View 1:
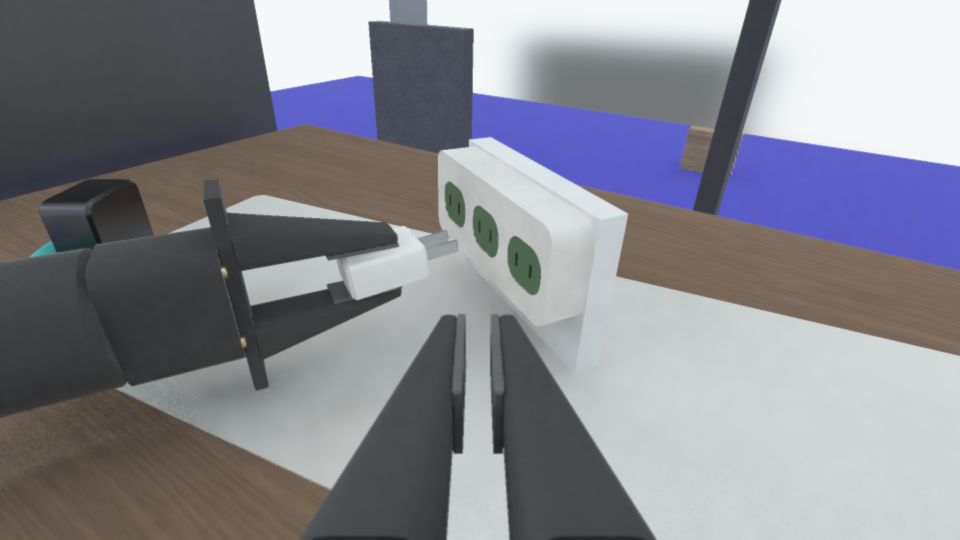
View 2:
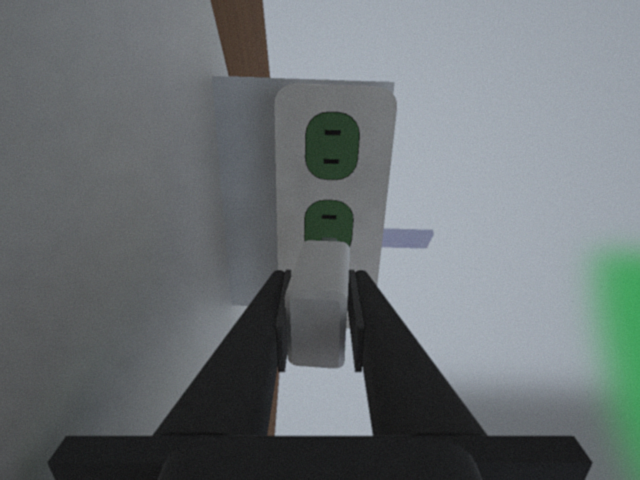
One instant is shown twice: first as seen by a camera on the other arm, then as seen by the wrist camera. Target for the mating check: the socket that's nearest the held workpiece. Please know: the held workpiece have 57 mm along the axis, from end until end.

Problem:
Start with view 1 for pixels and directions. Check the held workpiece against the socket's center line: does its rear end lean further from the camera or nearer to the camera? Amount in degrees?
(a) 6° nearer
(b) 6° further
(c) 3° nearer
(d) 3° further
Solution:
d
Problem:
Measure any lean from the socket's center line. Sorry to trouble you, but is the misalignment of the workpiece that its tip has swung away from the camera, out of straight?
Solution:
No
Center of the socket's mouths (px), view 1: (484, 231)
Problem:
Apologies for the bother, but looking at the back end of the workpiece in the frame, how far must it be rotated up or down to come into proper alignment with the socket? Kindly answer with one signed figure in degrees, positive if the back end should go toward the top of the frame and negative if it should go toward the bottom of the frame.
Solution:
+5°
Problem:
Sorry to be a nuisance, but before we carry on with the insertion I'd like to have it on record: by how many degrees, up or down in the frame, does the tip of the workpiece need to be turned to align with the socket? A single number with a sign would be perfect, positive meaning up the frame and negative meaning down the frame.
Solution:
-5°
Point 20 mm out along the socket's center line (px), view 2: (329, 246)
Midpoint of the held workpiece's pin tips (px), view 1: (452, 240)
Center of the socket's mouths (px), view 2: (328, 229)
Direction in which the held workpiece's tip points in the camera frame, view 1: [0.89, -0.29, 0.34]
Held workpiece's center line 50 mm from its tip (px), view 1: (357, 268)
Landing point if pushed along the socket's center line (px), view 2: (328, 234)
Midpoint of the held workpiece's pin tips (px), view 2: (329, 251)
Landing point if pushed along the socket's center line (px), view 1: (487, 233)
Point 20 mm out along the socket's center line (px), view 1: (450, 238)
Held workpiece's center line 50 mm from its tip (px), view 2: (317, 320)
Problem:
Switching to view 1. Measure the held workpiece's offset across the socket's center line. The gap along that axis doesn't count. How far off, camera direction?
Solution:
2 mm too close to the camera.
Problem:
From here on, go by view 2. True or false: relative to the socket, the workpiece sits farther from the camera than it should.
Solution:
True
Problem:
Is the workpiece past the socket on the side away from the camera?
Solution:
Yes
